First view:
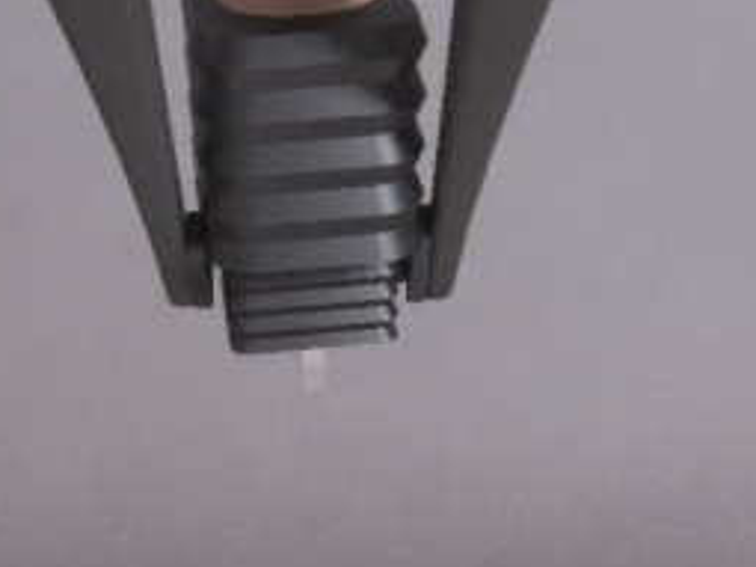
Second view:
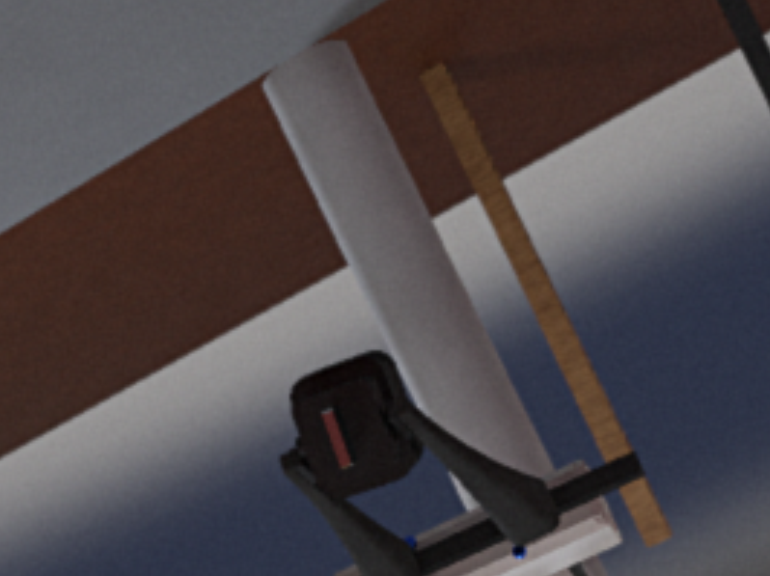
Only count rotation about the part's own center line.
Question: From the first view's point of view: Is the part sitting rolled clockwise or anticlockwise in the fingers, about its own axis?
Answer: anticlockwise
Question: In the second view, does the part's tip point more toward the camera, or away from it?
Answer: toward
